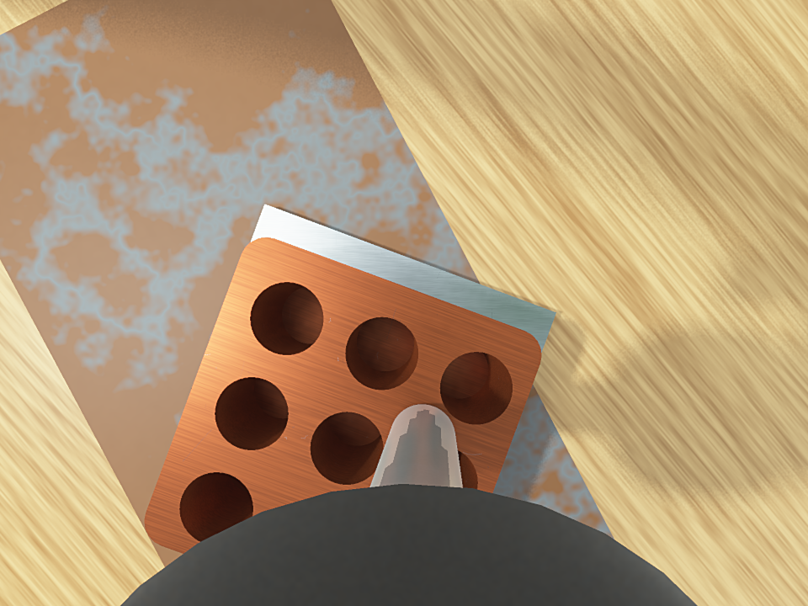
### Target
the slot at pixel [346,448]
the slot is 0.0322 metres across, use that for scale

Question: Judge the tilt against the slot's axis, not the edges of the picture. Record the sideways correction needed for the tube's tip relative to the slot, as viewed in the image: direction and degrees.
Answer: Left, 5.2°
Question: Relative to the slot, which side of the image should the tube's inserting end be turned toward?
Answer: Left
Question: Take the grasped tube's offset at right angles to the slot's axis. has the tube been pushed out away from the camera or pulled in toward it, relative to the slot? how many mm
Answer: pulled in toward the camera, 8.9 mm
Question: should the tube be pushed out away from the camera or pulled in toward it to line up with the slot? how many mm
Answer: pushed out away from the camera, 8.9 mm
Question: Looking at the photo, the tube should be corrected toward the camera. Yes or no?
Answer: No
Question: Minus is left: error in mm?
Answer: 32.6 mm
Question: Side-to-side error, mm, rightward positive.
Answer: 32.6 mm
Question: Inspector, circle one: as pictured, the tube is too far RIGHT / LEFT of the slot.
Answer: Right
